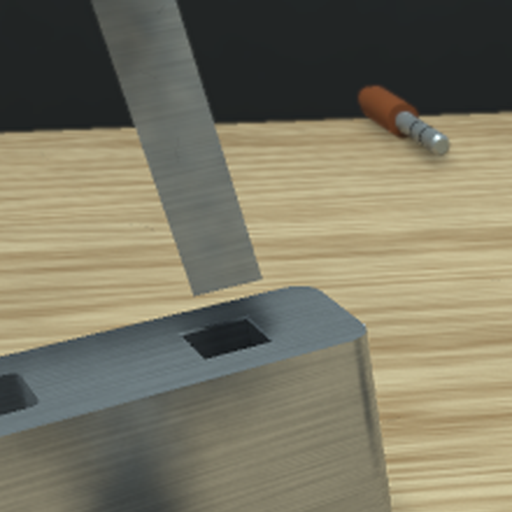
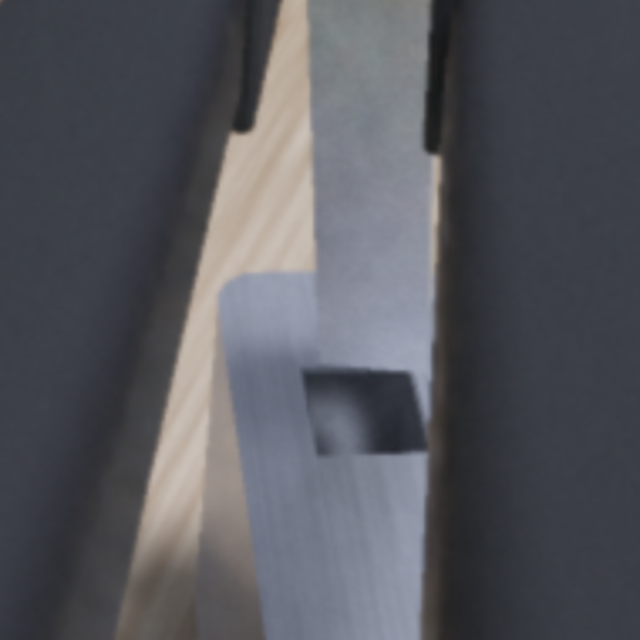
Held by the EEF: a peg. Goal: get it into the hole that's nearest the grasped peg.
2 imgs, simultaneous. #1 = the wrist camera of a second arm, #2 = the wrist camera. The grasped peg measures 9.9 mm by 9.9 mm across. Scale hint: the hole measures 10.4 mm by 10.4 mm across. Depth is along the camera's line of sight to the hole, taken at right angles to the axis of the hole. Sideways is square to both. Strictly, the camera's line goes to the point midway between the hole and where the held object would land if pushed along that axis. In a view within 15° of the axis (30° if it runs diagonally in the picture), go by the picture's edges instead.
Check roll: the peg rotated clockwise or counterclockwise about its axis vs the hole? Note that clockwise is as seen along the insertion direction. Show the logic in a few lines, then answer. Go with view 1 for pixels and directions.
Across its lower end, its midline runs from [190, 286] to [258, 270]
Matched to the hole, that would run from [192, 288] to [256, 268]
So it's rolled about 14° clockwise
Answer: Clockwise

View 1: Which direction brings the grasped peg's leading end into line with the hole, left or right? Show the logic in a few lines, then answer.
Lower end at [224, 278], hole at [226, 337]
Gap along the axis ≈ 9.1 mm
Pushed straight in, it lands at [236, 335]
Its miss has a component of 10.5 px right
Scale that way ≈ 6.87 px/mm
Offset = 10.5 / 6.87 = 1.5 mm
Answer: Left

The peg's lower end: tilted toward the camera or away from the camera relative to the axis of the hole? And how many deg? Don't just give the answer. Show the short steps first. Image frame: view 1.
If it were straight, the peg would be seen about 69° from end-on
It's seen about 74° from end-on
Its rear end leans 74 - 69 = 5° away from the camera, so its lower end points toward the camera
Answer: Toward, 5°

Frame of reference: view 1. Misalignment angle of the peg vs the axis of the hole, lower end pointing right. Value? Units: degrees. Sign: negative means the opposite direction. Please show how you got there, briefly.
Lower end at [224, 278]
30 mm back along its center line: [153, 62]
If it were straight, that would be at [179, 63]
The difference has a component of 25.6 px left
At about 7.87 px/mm, that's 25.6 / 7.87 = 3.3 mm
Its rear end leans asin(3.3 / 30) = 6° that way, so its lower end points right
Answer: +6
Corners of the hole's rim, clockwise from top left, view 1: [180, 333], [246, 317], [272, 340], [205, 358]
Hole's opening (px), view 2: [365, 409]
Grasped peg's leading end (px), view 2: [376, 325]
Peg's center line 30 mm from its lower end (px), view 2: [374, 82]
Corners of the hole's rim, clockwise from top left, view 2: [303, 370], [409, 368], [430, 450], [319, 453]
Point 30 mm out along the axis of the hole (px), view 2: [397, 157]
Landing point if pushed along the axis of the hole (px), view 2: [366, 397]

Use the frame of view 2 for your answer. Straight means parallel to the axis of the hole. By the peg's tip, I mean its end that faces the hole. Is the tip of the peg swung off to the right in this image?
Yes.

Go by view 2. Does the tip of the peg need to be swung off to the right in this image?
No.
